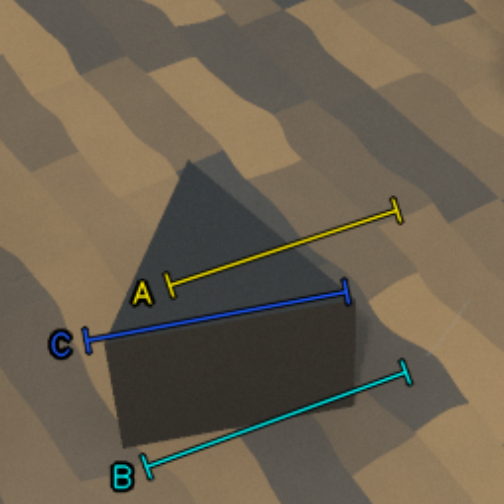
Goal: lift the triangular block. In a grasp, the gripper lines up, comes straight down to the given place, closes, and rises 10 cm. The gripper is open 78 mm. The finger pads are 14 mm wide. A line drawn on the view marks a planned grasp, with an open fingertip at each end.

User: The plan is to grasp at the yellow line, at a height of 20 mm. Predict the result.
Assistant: A finger hits the triangular block on the way in.
